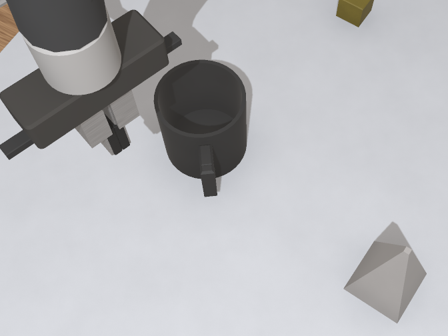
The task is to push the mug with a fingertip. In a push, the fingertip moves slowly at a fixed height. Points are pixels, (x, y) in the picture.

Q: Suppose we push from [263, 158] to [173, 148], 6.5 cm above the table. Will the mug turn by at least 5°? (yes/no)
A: yes
